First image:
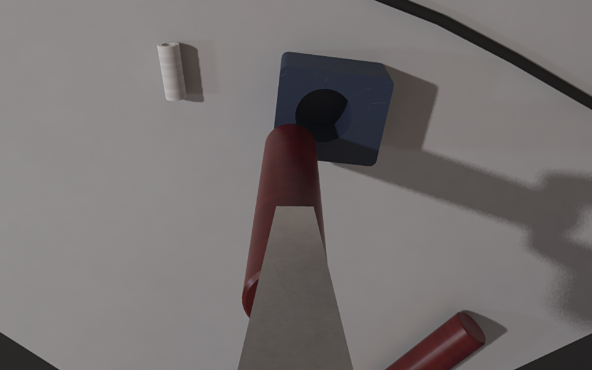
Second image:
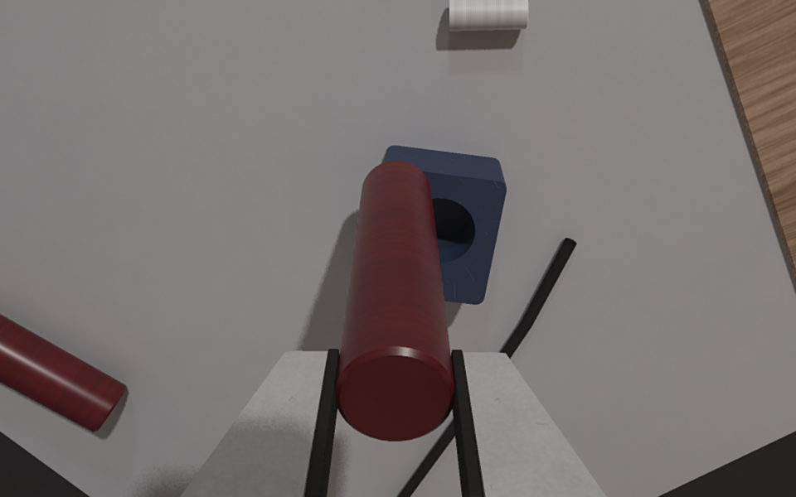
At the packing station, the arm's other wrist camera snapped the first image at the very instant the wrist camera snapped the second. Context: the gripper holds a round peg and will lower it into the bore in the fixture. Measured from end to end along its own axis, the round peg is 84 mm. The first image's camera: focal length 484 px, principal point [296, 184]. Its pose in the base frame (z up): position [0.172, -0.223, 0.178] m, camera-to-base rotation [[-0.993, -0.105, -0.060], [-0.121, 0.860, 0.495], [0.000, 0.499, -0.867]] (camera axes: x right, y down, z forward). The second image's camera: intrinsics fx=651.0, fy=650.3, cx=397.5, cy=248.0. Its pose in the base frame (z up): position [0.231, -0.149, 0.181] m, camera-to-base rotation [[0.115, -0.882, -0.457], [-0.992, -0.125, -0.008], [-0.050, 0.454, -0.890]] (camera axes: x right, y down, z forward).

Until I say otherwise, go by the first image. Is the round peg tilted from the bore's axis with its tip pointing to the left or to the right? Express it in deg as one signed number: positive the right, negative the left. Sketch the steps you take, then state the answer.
Tip at [290, 147]
30 mm back along its center line: [289, 184]
If it were straight, that would be at [289, 189]
The difference has a component of 0.3 px to the right
At about 3.26 px/mm, that's 0.3 / 3.26 = 0.1 mm
Its rear end leans asin(0.1 / 30) = 0° that way
Answer: 0
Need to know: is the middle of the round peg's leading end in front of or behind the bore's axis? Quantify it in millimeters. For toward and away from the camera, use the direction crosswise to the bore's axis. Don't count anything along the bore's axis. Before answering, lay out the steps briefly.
The first image: tip at [290, 147], bore at [323, 116]
The second image: tip at [396, 192], bore at [438, 231]
Let g be the gap along the axis, d the offset away from the first image's camera, and s the offset to the right in the first image
s ≈ -12.3 mm
In the first image it looks 9.3 mm out along the axis: 0.38 g + 0.92 d + 0.09 s = 9.3
In the second image it looks -10.6 mm out along the axis: 0.43 g + 0.02 d + 0.9 s = -10.6
Solving: g = 0.6 mm, d = 11.1 mm
Answer: 11.1 mm behind
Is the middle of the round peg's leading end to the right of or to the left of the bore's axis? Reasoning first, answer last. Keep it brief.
Tip at [290, 147], bore at [323, 116]
Gap along the axis ≈ 0.6 mm
Pushed straight in, it lands at [290, 146]
Its miss has a component of 34.6 px to the left
Scale that way ≈ 2.81 px/mm
Offset = 34.6 / 2.81 = 12.3 mm
Answer: left
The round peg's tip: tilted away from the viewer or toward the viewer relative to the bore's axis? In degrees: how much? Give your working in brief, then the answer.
Tip at [290, 147]
30 mm back along its center line: [289, 184]
If it were straight, that would be at [289, 189]
The difference has a component of 4.3 px toward the viewer
At about 2.83 px/mm, that's 4.3 / 2.83 = 1.5 mm
Its rear end leans asin(1.5 / 30) = 3° that way, so its tip points away from the viewer
Answer: 3 deg away
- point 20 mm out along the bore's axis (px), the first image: [326, 140]
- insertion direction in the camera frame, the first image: [0.00, -0.50, 0.87]
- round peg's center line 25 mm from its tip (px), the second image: [396, 232]
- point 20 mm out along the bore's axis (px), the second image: [439, 266]
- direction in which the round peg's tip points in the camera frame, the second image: [0.00, -0.45, 0.89]
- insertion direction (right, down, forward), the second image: [0.05, -0.45, 0.89]
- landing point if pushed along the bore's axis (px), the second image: [396, 191]
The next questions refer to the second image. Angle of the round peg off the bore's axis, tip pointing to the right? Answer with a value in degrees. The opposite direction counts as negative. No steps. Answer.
-3
